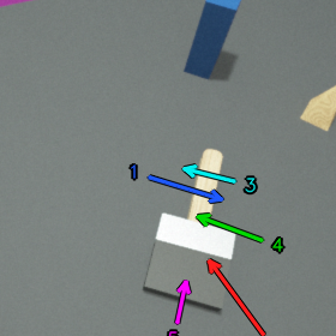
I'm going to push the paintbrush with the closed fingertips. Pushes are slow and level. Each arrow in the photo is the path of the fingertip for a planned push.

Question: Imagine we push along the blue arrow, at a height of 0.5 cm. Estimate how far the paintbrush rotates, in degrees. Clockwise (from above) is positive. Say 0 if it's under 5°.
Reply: 26
